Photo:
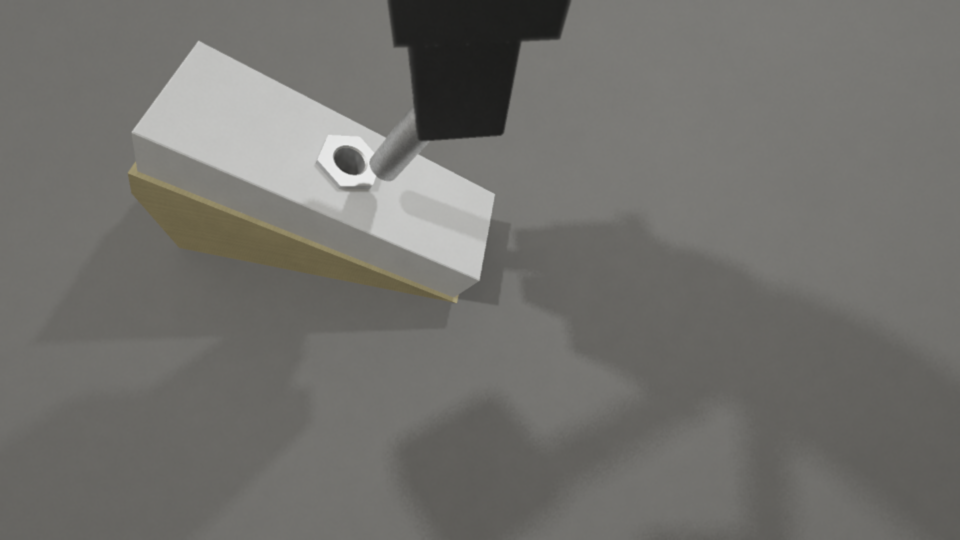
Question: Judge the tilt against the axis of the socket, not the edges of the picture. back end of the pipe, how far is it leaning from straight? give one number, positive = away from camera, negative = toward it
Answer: +5°
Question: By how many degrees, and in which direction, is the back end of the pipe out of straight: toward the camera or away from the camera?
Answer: 5°, away from the camera
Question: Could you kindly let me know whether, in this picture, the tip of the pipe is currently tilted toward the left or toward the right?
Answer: The tip is tilted toward the left.
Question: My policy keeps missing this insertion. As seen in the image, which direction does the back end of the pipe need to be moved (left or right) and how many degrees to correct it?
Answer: Left, 5 degrees
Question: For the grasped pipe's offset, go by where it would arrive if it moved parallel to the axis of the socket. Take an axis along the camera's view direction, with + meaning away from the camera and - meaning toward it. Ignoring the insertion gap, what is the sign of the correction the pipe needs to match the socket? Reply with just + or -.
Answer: +
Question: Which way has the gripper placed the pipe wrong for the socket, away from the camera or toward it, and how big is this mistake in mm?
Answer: Toward the camera, 3 mm.
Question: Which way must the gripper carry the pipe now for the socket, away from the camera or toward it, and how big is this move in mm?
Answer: Away from the camera, 3 mm.
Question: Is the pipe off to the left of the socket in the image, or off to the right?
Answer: It's off to the right.
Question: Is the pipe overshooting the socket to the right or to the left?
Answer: right
